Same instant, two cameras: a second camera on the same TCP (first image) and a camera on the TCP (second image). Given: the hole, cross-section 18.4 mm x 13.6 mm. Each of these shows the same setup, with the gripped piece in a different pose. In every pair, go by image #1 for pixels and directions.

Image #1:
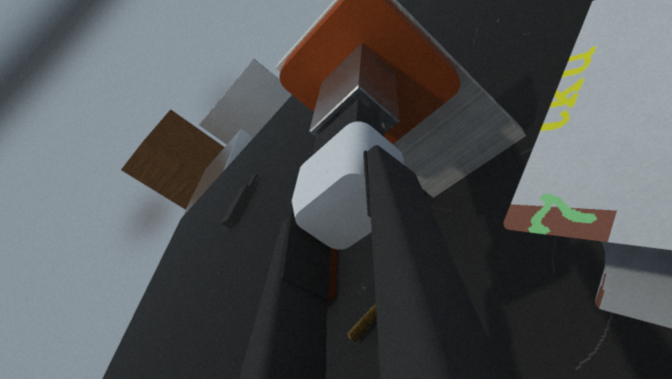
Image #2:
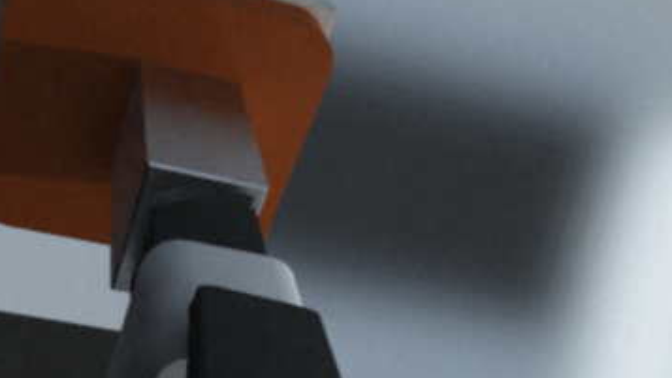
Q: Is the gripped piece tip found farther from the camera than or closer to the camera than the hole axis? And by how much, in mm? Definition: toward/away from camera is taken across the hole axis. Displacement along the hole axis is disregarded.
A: 0.0 mm
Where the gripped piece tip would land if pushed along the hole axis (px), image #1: [353, 127]
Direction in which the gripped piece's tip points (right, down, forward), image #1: [0.08, -0.56, 0.82]

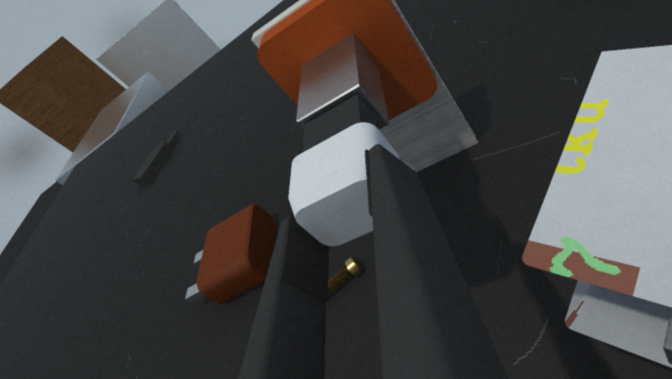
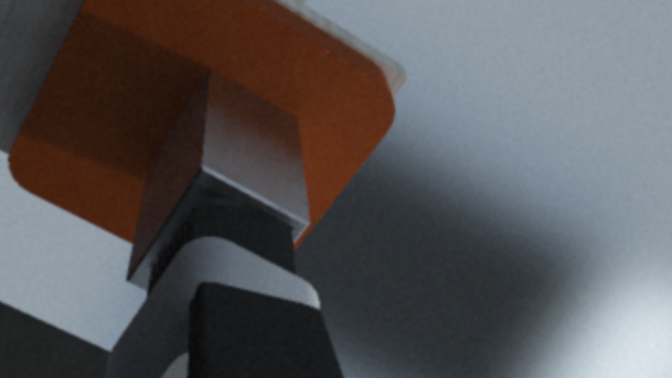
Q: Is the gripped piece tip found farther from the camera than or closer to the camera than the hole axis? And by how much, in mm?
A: Closer, 0.1 mm
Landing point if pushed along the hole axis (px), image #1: [343, 123]
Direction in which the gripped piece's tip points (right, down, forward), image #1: [-0.02, -0.64, 0.77]
